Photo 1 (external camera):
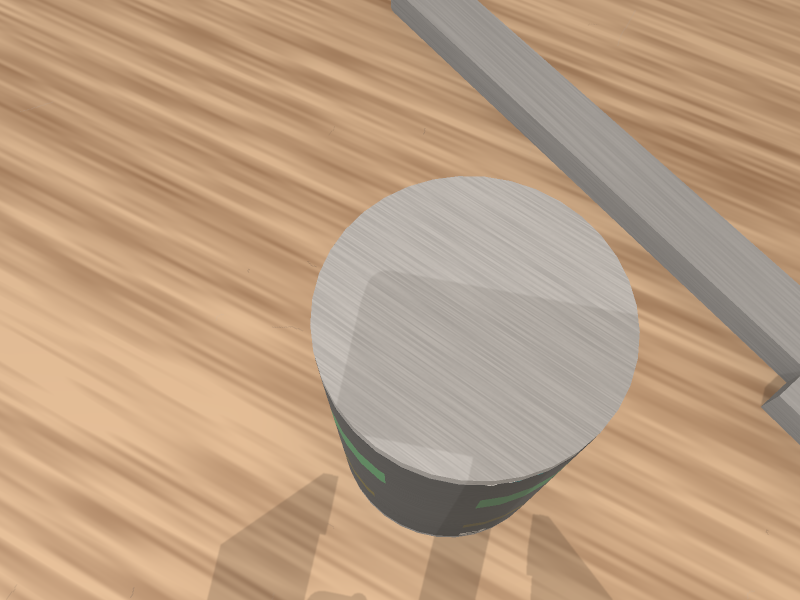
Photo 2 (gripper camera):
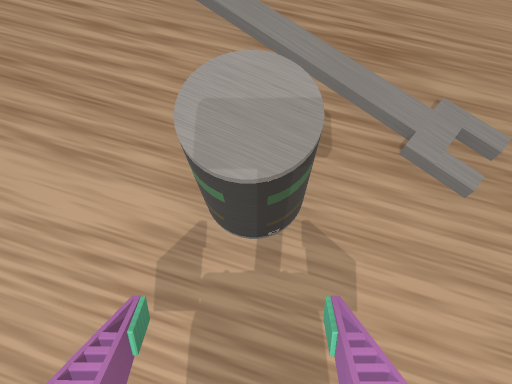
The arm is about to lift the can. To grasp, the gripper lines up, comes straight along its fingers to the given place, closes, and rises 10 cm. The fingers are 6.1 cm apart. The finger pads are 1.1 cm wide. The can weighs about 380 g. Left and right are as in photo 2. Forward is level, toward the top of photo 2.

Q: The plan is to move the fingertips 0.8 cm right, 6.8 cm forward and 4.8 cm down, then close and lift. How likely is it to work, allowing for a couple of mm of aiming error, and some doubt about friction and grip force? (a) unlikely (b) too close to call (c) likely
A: a

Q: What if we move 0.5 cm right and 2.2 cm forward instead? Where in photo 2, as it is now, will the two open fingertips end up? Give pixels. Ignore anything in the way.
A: [167, 245] and [334, 244]

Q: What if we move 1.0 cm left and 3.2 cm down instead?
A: [145, 313] and [288, 313]

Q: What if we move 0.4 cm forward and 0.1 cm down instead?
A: [149, 295] and [322, 295]

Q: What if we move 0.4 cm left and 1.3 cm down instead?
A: [148, 310] and [309, 310]

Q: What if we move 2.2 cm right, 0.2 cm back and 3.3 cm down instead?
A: [221, 319] and [366, 319]

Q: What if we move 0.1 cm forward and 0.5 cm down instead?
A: [152, 305] and [321, 305]

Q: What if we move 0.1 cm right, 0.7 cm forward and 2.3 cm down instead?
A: [167, 292] and [316, 292]

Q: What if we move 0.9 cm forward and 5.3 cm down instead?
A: [180, 297] and [307, 297]
